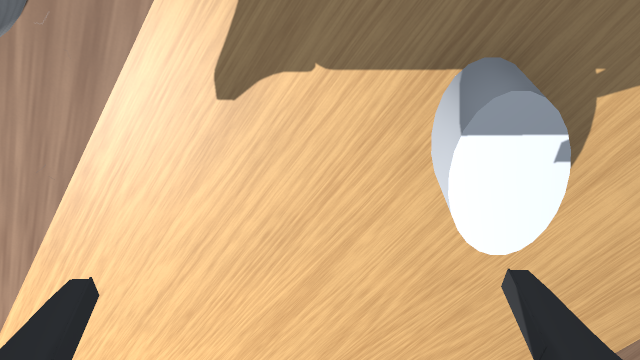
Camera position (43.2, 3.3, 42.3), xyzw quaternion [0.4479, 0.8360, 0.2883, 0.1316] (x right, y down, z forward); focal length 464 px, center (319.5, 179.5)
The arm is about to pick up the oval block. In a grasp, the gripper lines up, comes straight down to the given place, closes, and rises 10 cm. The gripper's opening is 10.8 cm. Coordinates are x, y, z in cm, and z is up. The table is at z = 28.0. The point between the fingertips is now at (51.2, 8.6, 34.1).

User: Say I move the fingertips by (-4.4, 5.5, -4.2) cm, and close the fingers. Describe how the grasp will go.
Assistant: It's held firmly, and lifts cleanly.

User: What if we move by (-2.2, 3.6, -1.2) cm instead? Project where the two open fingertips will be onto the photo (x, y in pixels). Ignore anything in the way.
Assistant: (261, 253) and (629, 246)

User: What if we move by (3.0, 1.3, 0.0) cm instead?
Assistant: (106, 357) and (459, 348)

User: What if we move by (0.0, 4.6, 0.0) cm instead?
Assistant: (252, 340) and (607, 331)

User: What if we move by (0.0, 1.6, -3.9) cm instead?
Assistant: (181, 212) and (494, 207)

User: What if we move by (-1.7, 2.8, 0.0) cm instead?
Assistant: (223, 286) and (620, 277)
